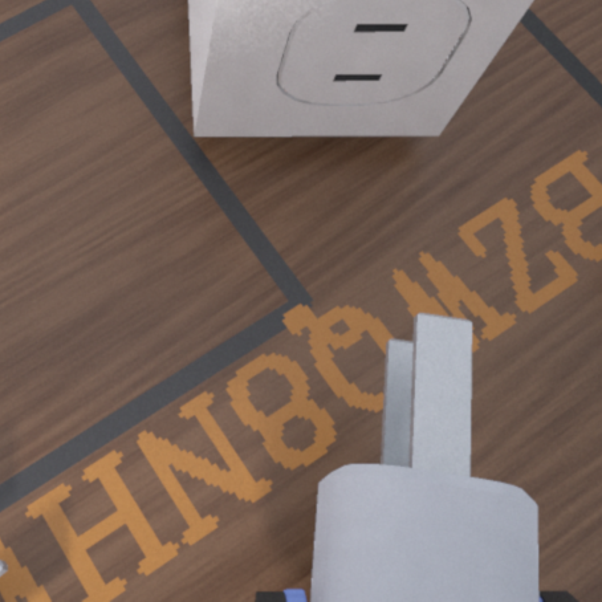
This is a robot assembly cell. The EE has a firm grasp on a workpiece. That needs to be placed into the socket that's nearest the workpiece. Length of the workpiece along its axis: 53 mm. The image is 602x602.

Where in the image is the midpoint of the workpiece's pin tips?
[426, 330]
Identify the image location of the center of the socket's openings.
[368, 53]
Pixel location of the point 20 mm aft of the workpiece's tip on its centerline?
[421, 495]
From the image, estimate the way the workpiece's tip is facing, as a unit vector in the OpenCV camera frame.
[0.16, -0.92, 0.37]
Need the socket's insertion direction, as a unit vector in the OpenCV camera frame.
[0.00, -0.92, 0.39]
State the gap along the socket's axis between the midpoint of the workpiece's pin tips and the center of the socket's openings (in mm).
38.5
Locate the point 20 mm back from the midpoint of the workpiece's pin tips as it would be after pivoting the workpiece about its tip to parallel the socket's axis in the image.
[449, 497]
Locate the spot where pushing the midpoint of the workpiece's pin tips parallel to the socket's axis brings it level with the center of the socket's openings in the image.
[389, 64]
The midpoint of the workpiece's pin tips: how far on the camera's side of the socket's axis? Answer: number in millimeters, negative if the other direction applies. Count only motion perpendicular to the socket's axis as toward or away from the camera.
-3.8
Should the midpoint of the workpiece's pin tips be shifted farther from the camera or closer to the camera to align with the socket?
Closer
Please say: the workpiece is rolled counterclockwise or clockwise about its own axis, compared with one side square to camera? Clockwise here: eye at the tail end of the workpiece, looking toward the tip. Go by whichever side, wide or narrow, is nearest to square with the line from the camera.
Clockwise
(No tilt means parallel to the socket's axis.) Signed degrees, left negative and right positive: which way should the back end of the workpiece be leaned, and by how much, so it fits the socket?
+9°
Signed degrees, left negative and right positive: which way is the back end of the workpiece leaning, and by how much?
-9°
